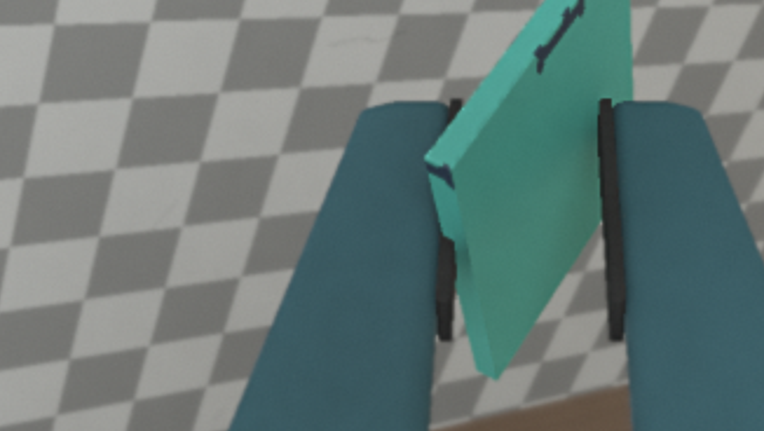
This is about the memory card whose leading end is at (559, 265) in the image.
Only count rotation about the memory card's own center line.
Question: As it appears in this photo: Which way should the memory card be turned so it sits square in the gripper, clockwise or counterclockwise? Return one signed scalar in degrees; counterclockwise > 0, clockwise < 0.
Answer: 31
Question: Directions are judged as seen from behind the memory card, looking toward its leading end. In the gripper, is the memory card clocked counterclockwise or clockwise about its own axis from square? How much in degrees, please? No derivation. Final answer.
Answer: clockwise, 31°
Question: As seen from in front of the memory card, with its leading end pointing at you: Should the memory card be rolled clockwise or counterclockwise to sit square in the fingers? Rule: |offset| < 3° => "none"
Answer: clockwise
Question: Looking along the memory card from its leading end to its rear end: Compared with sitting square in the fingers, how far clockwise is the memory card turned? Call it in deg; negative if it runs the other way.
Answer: -31
